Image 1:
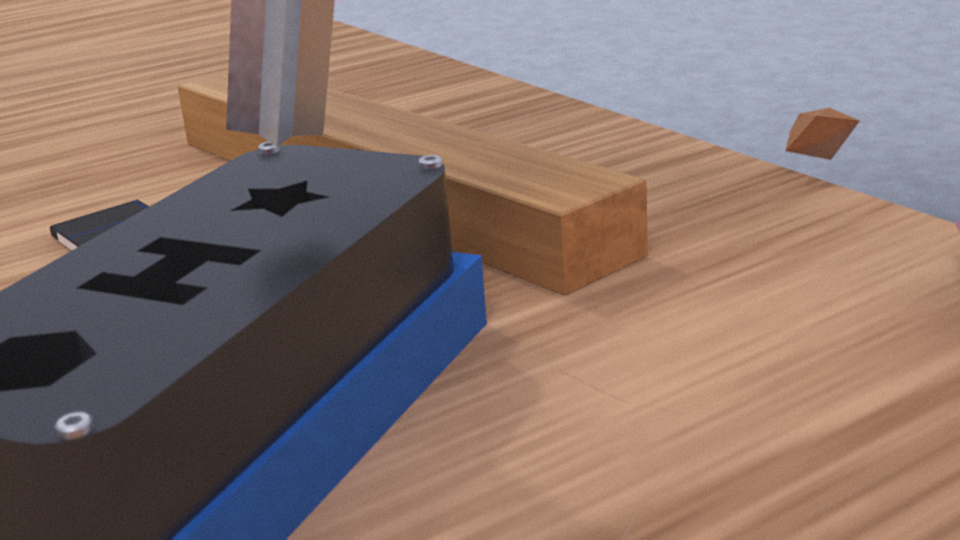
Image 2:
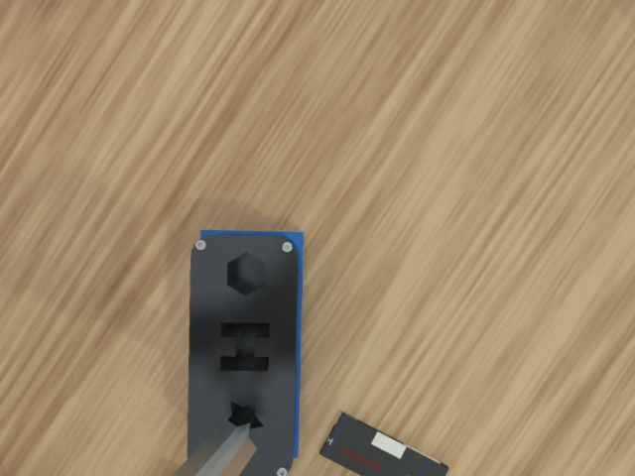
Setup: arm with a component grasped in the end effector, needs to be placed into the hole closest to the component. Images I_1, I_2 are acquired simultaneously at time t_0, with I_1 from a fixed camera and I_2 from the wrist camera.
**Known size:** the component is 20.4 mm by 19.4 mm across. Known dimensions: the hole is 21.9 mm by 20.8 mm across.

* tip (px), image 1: (274, 125)
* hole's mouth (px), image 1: (279, 198)
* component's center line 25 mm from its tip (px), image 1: (281, 13)
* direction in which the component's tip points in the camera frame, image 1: [-0.14, 0.85, 0.50]
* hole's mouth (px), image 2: (243, 419)
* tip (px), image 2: (237, 439)
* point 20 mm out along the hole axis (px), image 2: (236, 439)
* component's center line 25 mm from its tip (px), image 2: (212, 469)
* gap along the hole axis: 15.9 mm
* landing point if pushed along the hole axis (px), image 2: (243, 423)
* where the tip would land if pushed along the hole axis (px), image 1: (284, 195)

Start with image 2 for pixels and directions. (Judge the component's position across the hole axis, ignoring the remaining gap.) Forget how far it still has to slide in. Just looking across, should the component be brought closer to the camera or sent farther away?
closer

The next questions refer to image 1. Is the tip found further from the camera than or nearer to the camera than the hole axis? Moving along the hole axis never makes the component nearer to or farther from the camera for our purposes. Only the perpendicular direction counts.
further

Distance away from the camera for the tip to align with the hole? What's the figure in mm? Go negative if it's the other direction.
-1.6
